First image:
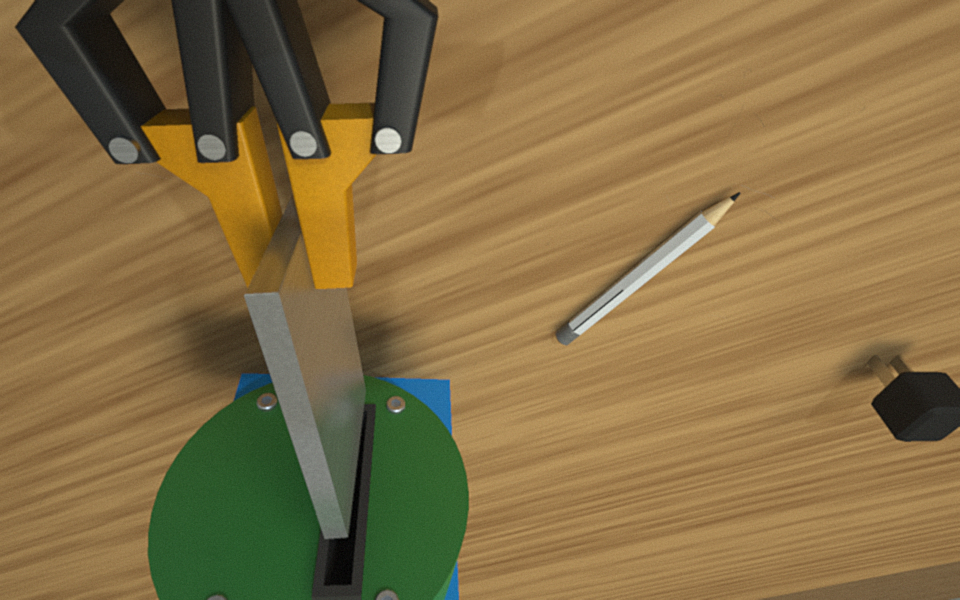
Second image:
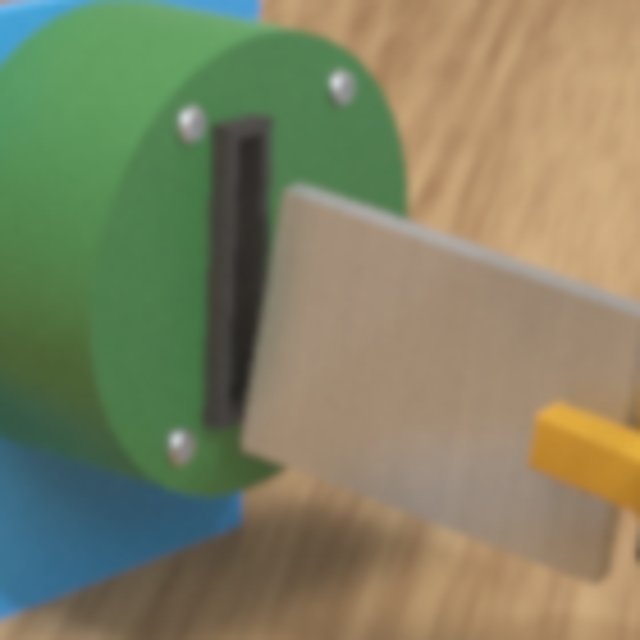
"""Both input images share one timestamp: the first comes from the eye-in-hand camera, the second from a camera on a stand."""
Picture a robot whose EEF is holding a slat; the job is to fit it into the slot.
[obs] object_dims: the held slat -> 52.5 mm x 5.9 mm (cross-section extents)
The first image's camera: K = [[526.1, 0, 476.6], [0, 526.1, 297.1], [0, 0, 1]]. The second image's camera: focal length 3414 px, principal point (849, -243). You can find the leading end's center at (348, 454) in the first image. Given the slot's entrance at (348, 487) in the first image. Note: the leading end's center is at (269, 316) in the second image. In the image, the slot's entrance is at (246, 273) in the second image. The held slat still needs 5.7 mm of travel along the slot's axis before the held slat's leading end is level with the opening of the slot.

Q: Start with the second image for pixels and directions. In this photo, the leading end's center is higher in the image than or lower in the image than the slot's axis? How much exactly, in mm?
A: lower, 7 mm
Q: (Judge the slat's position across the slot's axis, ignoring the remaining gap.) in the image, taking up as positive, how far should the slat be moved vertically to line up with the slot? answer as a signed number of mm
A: +7 mm
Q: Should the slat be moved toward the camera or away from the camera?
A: toward the camera
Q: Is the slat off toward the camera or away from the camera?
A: away from the camera
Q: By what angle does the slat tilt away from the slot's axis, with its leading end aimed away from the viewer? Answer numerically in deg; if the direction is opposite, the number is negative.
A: -11
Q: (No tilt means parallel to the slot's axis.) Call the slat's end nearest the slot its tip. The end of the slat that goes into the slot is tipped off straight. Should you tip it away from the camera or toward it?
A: away
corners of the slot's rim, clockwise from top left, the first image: (345, 409), (367, 410), (351, 585), (323, 585)
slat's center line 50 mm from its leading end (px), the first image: (316, 325)
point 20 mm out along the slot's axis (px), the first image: (346, 452)
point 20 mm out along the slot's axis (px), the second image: (326, 294)
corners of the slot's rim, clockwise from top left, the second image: (237, 138), (263, 132), (254, 405), (228, 414)
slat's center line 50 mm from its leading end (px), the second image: (495, 399)
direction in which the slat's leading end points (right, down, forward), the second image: [-0.90, -0.25, 0.37]
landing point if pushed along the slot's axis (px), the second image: (247, 310)
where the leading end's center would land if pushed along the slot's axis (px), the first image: (348, 464)
